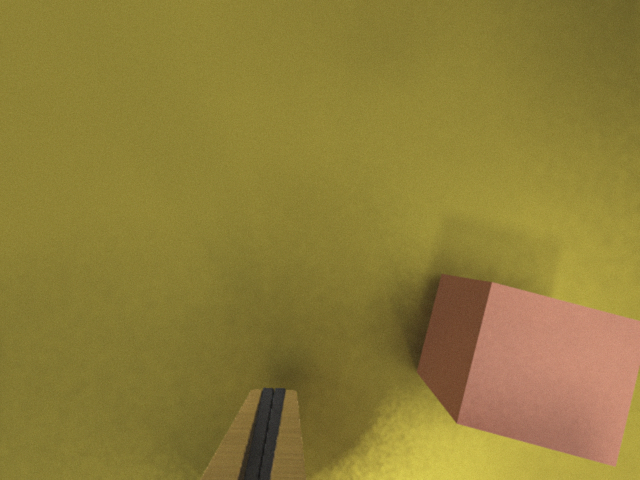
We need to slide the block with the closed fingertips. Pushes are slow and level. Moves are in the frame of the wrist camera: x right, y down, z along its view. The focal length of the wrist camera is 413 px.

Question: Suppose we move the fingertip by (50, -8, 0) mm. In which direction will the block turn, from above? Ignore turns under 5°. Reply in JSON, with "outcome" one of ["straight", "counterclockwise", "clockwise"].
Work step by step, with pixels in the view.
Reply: The push goes from (274, 402) to (510, 367).
In the view, it goes mostly right.
The center of mass is at (512, 352).
The push's line passes below the center of mass.
Pushing right, below the center of mass, turns it counterclockwise.
Answer: {"outcome": "counterclockwise"}
